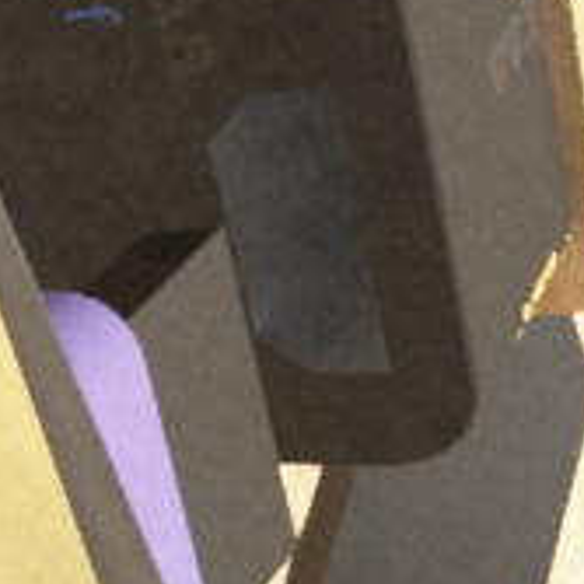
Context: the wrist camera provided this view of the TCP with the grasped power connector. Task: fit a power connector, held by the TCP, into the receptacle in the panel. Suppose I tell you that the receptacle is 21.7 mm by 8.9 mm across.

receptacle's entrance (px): (295, 237)
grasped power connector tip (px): (196, 392)
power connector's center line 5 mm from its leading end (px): (163, 429)
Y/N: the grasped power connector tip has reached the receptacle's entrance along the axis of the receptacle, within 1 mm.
no
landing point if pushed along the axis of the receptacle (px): (306, 230)
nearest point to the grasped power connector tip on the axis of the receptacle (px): (184, 399)
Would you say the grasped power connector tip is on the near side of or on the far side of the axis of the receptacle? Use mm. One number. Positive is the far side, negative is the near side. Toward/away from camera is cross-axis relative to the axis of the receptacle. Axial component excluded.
-1.0
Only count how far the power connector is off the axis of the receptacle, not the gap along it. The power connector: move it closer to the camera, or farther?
Farther
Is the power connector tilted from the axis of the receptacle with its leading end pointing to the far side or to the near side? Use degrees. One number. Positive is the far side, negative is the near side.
5
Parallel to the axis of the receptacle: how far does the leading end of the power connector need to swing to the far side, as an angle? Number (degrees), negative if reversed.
-5
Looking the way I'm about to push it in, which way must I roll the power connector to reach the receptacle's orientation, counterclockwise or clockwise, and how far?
Clockwise, 2°.
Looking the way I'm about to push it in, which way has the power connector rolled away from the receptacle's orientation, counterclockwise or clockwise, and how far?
Counterclockwise, 2°.
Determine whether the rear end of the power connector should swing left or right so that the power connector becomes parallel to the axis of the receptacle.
right
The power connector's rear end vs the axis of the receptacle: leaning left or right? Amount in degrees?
left, 4°
